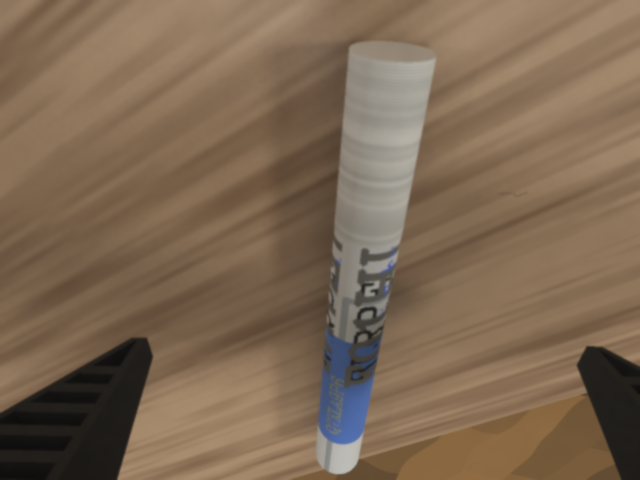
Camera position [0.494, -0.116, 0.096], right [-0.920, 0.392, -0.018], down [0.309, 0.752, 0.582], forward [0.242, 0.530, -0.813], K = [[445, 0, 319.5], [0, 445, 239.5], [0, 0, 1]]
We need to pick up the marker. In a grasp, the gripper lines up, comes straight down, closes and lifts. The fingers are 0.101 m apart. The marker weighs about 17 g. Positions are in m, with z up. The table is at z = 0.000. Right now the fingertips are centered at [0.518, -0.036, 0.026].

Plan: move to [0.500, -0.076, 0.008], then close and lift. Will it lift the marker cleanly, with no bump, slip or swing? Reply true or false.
true
